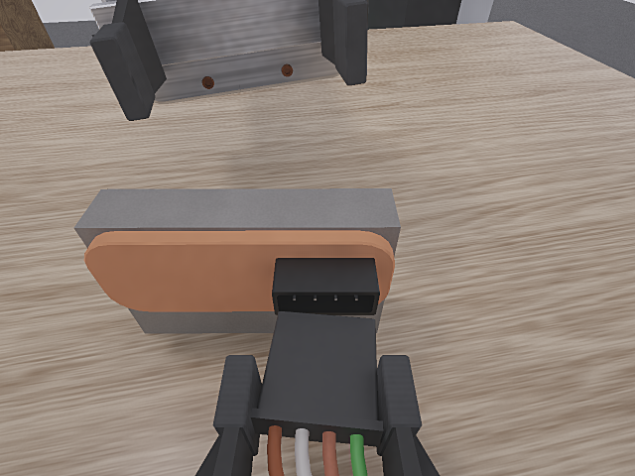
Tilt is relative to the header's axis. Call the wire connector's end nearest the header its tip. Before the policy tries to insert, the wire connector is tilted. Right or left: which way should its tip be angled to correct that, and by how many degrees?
Left, 5 degrees

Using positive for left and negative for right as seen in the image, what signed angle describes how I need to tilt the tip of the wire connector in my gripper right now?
5°

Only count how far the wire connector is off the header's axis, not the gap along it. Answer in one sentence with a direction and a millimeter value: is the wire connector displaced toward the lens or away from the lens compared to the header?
It is displaced 2.7 mm away from the lens.

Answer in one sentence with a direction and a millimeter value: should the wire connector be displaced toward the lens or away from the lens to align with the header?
It should be displaced 2.7 mm toward the lens.

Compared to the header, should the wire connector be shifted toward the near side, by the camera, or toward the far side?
Toward the near side, 2.7 mm.

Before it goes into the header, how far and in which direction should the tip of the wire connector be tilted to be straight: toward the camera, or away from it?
5° toward the camera

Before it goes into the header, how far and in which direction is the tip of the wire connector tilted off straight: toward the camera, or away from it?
5° away from the camera

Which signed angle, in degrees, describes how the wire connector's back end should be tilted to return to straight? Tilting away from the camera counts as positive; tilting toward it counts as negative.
+5°
